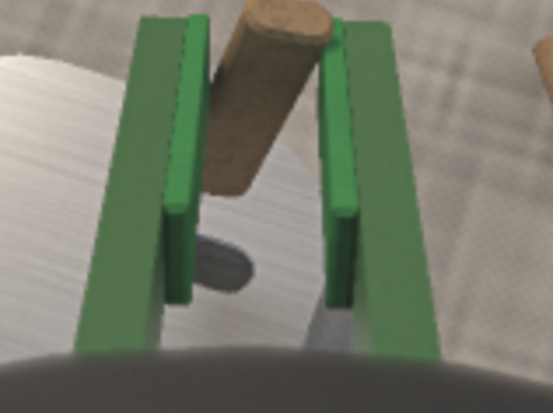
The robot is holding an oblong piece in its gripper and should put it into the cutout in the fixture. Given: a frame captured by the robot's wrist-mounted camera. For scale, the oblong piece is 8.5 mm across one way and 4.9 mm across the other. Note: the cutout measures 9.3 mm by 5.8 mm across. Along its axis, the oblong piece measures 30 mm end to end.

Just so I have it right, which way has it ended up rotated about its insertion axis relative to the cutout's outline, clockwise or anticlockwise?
Anticlockwise
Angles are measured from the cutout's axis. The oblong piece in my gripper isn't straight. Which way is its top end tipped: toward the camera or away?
Away from the camera.
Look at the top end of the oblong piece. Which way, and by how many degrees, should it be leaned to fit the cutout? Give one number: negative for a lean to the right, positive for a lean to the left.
+15°
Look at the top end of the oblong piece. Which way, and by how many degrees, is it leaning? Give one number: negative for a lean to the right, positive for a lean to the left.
-15°
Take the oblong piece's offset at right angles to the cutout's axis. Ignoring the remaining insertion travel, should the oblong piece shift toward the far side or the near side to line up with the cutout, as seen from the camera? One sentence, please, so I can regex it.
It should shift toward the near side.
